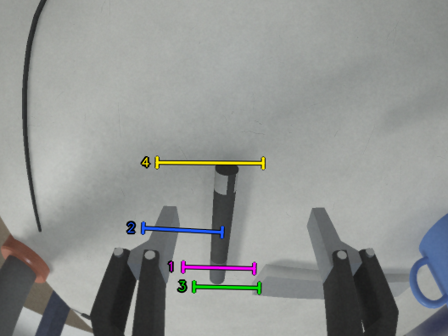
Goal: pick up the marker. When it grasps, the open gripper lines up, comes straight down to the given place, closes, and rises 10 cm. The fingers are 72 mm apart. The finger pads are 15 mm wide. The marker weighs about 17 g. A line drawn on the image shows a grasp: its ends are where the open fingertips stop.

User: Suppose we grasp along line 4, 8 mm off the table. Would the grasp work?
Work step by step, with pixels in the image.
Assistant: Open fingertips: (157, 162) and (263, 163)
Way in: clear.
The fingers overlap it by 8 mm from their tips.
Width at the pads: 15 mm
Once gripped, the pads press on it head-on.
Weight: about 17 g
Center of mass: (220, 237), 70 mm horizontally from the middle of where it's gripped
The pads can hold that.
Answer: Yes.
